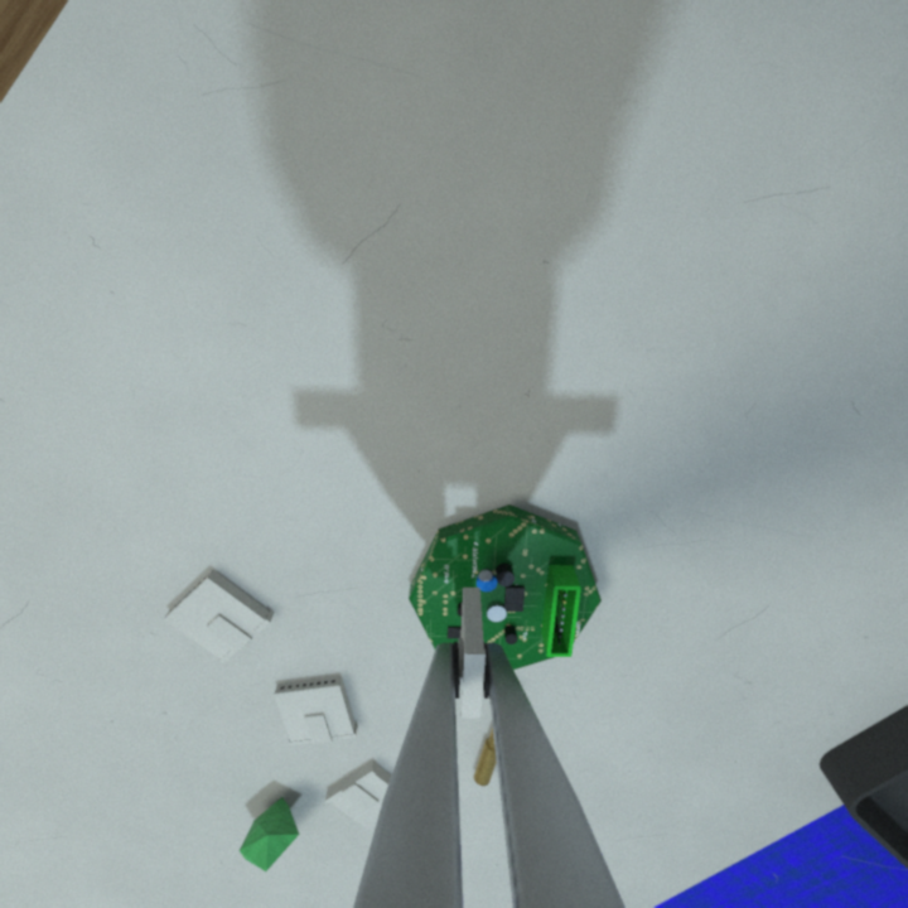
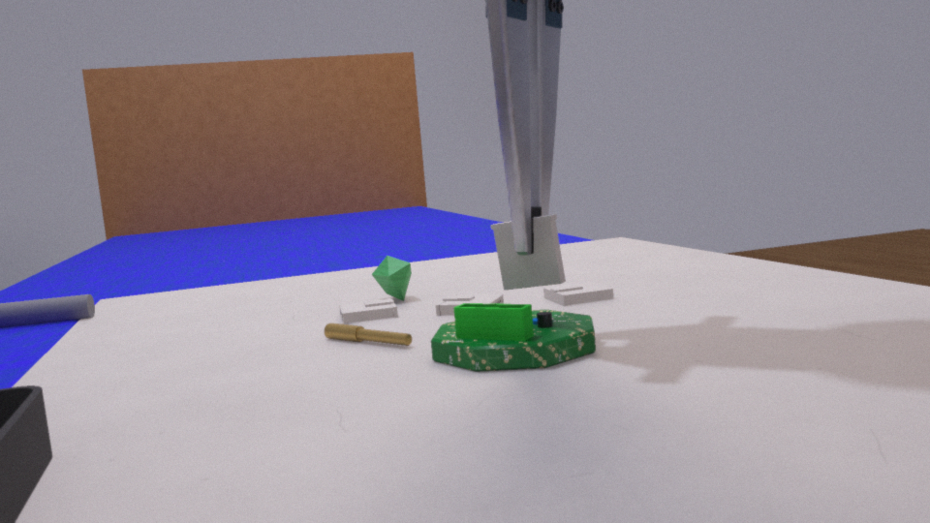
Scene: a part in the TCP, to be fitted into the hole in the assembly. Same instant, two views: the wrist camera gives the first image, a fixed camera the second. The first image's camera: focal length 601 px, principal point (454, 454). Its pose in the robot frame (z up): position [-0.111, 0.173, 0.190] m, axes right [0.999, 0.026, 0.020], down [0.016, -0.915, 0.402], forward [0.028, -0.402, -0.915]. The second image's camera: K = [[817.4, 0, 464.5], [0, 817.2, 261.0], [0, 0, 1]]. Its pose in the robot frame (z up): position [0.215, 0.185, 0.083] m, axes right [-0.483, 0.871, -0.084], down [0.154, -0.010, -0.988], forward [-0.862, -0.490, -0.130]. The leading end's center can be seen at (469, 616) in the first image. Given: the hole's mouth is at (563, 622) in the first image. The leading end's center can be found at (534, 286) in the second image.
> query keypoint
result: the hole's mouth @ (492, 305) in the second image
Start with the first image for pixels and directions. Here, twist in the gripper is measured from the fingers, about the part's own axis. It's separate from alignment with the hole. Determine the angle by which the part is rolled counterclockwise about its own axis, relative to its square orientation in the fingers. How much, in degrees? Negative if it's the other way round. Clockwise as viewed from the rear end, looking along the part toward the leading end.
0

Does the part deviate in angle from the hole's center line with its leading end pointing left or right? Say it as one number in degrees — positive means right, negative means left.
2

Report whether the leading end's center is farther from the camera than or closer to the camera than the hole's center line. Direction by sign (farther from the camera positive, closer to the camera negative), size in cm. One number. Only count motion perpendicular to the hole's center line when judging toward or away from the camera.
-1.04

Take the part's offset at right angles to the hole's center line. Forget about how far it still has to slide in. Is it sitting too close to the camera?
Yes

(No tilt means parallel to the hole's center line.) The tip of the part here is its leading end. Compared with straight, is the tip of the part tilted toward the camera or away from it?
The tip is tilted 6° toward the camera.

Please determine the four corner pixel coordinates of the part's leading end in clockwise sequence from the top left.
(463, 586), (479, 587), (476, 645), (460, 644)

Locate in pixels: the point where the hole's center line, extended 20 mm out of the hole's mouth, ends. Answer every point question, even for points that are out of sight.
(575, 664)

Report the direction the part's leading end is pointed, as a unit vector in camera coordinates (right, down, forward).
[-0.01, -0.50, 0.87]

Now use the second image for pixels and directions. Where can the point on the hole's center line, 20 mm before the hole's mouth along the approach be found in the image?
(488, 255)

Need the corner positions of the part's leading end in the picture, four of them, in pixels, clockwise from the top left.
(503, 290), (509, 288), (565, 281), (560, 284)

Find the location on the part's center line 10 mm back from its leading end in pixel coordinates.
(530, 263)

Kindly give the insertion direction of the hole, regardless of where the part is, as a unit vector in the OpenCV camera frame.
[0.08, 0.99, 0.13]

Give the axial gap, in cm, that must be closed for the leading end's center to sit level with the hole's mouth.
0.19 cm

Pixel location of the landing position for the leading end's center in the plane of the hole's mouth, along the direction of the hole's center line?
(534, 290)

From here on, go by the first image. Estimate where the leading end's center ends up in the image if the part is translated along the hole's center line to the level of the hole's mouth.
(469, 613)

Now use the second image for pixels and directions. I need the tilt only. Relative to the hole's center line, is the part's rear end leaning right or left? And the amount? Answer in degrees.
Left, 5°

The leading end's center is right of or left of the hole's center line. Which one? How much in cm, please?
Right, 1.79 cm

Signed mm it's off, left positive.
-17.9 mm
